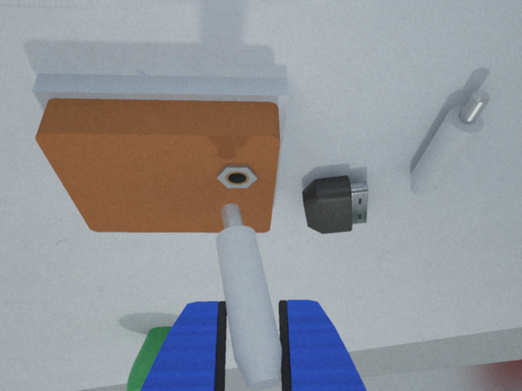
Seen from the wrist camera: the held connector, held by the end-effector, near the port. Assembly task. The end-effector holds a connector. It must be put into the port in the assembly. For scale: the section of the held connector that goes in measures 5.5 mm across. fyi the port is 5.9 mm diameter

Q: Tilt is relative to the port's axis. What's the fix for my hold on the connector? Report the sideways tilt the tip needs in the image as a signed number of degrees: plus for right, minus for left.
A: 10°
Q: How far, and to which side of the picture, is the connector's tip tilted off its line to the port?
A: 10° to the left
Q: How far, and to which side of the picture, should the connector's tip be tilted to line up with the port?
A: 10° to the right
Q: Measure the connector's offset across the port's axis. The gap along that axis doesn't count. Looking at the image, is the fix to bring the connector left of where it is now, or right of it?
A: The fix is to bring it right.
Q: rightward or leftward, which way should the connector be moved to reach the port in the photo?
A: rightward
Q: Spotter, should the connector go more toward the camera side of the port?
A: No
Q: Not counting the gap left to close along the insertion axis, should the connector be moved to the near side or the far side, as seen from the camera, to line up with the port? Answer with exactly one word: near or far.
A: far
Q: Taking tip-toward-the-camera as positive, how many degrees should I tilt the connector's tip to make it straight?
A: 6 degrees
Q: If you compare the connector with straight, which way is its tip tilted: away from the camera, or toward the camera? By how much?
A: Away from the camera, 6 degrees
